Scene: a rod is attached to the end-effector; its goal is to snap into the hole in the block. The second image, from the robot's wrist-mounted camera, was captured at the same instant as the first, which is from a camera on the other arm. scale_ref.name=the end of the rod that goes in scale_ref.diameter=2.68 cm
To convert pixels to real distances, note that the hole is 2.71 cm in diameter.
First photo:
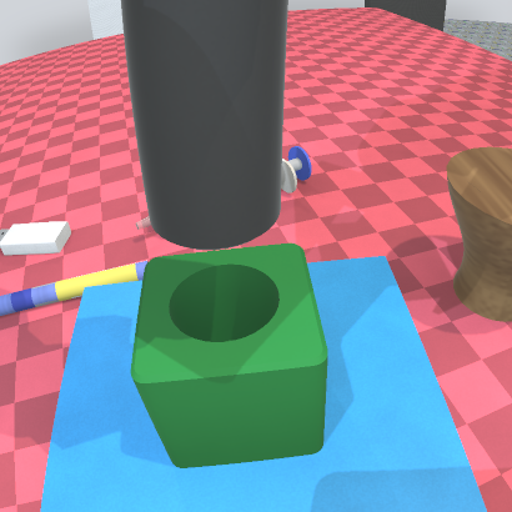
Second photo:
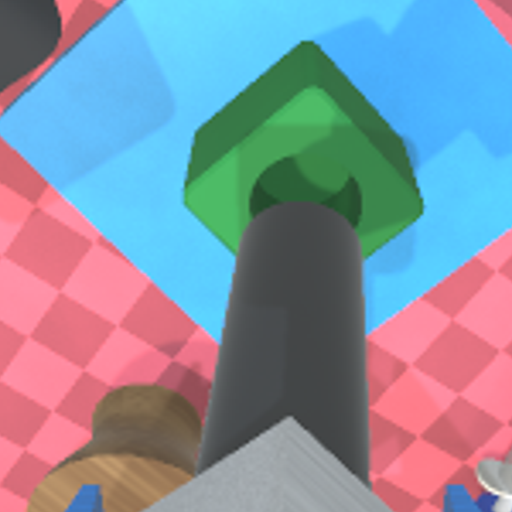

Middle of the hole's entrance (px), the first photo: (223, 300)
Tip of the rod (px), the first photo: (215, 212)
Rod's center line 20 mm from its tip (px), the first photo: (209, 123)
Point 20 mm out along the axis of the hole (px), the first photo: (213, 232)
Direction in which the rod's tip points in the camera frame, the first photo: [-0.07, 0.70, 0.71]
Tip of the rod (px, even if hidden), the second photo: (300, 254)
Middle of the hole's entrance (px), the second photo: (305, 206)
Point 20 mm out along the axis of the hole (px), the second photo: (308, 244)
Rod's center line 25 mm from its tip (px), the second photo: (295, 315)
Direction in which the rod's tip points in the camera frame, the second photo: [0.06, -0.43, 0.90]
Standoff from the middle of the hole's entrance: 26.1 mm
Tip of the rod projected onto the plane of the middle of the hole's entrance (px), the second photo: (297, 203)
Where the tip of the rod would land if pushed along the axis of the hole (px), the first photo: (228, 304)
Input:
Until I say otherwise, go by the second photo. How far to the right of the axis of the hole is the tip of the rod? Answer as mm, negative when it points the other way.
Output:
-2.0
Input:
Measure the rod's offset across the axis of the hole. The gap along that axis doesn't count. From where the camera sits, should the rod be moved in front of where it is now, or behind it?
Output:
behind
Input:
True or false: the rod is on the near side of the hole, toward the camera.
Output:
True
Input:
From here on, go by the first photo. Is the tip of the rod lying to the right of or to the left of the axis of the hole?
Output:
Right
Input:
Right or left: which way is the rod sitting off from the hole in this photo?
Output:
right
